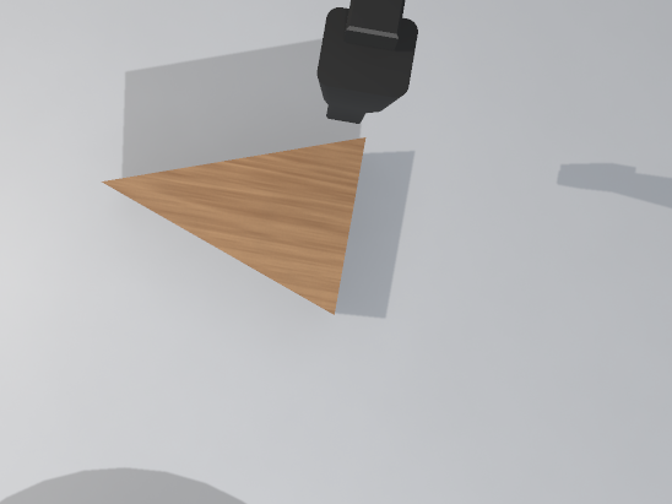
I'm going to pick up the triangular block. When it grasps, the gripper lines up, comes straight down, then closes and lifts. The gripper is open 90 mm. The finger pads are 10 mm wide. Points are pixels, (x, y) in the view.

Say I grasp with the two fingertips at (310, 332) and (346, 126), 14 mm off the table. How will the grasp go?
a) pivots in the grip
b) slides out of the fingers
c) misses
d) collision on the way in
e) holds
e
